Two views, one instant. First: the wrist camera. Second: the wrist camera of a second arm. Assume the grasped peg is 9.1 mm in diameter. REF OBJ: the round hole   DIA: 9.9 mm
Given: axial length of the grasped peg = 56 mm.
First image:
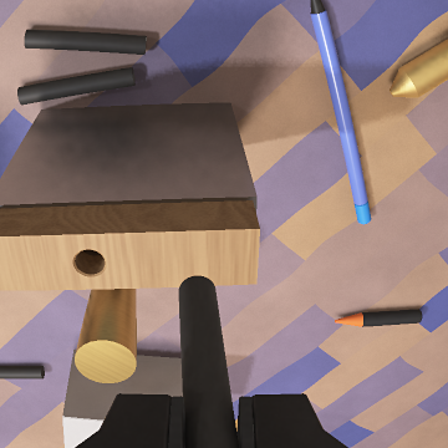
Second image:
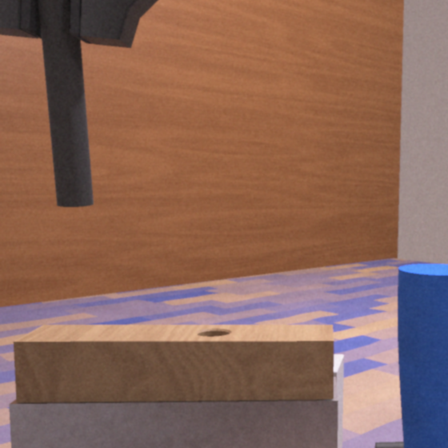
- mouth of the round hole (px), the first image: [89, 263]
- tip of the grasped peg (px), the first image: [197, 291]
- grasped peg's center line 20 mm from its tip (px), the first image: [201, 341]
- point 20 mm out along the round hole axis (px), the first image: [81, 303]
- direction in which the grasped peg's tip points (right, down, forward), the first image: [-0.07, -0.43, 0.90]
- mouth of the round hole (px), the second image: [213, 332]
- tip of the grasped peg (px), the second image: [75, 204]
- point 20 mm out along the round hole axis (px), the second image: [212, 268]
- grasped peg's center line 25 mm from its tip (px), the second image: [67, 109]
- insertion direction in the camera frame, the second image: [-0.02, 0.99, 0.13]
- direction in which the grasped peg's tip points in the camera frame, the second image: [-0.02, 0.97, 0.24]
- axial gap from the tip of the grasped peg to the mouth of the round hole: 40 mm
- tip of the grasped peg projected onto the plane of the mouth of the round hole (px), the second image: [80, 348]
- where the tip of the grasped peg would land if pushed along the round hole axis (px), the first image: [191, 209]

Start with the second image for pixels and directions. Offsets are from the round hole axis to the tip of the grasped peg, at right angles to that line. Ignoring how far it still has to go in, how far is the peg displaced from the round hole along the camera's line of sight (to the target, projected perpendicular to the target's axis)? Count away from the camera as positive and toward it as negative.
-10 mm

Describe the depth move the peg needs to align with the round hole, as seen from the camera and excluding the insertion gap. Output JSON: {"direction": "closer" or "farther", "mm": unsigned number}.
{"direction": "farther", "mm": 10}

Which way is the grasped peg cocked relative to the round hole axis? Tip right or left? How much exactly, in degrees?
2° right

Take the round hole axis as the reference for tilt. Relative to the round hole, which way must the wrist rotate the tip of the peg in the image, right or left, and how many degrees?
Left, 2 degrees

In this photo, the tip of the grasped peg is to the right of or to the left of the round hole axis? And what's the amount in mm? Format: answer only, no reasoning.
37 mm left

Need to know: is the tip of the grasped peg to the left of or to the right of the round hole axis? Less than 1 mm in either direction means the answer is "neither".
left

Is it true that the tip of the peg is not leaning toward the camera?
Yes

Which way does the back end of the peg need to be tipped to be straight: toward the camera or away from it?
The back end needs to be tipped away from the camera.

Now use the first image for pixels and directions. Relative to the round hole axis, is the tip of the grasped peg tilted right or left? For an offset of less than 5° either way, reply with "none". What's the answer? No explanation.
none
